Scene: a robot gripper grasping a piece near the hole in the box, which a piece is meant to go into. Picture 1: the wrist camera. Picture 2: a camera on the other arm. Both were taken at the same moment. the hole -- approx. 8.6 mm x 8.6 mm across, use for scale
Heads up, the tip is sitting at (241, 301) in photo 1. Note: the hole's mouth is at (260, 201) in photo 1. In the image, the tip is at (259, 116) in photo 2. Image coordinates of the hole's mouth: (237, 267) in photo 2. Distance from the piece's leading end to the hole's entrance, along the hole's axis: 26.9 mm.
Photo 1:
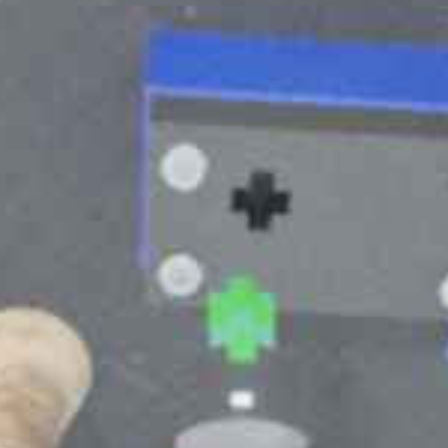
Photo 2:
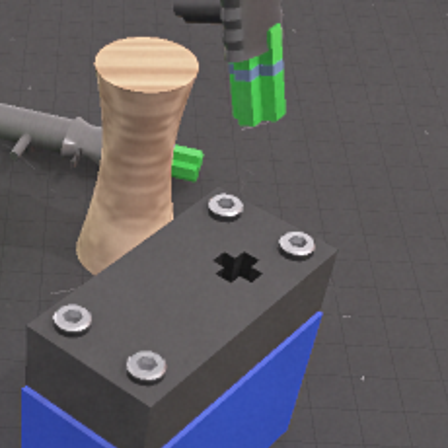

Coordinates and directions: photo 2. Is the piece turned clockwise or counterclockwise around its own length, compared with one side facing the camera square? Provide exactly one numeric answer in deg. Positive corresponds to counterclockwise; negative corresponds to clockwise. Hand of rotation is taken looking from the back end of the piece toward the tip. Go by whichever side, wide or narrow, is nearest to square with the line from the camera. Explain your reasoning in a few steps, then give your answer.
Across its tip, its midline runs from (238, 114) to (281, 118)
Square to the camera, that would run from (234, 120) to (284, 112)
So it's rolled about 32° clockwise
So: -32

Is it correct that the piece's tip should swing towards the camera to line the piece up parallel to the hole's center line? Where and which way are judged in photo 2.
No

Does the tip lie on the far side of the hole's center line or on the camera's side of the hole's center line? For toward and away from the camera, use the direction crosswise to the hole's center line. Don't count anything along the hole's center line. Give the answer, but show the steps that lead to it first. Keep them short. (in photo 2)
Photo 2: tip at (259, 116), hole at (237, 267)
Photo 1: tip at (241, 301), hole at (260, 201)
Let g be the gap along the axis, d the offset away from photo 2's camera, and s the offset to the right in photo 2
s ≈ -1.6 mm
In photo 2 it looks 24.0 mm out along the axis: 0.78 g + 0.63 d = 24.0
In photo 1 it looks -4.3 mm across the axis (right is positive): -0.96 d - 0.28 s = -4.3
Solving: g = 26.8 mm, d = 4.9 mm
So: Far side

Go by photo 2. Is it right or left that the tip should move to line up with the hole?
Right

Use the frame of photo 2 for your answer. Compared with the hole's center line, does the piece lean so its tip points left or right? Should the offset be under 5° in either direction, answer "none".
Right

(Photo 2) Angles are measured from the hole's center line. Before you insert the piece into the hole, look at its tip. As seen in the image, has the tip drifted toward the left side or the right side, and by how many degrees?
The right side, 15 degrees
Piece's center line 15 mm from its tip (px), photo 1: (241, 384)
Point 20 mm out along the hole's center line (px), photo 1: (268, 254)
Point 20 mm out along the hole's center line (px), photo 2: (257, 171)
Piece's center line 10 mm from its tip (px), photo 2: (254, 54)
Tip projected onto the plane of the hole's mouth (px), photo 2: (232, 248)
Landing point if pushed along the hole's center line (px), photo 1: (234, 225)

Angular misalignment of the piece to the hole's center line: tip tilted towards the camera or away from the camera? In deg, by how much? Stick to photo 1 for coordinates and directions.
17° towards

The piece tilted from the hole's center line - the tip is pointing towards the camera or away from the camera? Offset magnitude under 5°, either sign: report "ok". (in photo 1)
Towards

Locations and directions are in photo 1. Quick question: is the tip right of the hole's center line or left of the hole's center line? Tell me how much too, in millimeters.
4.2 mm left

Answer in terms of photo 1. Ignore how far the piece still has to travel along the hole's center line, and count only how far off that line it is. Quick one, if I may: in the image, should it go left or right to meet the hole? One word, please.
right
